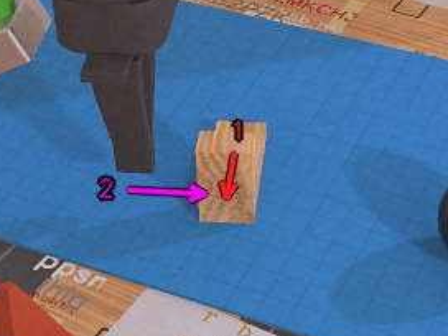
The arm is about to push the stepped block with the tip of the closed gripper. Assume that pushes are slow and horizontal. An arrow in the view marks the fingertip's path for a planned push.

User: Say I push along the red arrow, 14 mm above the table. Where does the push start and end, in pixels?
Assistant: From [234, 154] to [226, 197]

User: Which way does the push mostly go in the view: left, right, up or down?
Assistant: down

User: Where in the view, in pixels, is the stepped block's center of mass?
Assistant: [230, 170]

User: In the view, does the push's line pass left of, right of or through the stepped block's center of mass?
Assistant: Through it

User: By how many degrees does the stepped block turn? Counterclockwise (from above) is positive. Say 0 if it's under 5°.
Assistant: 0
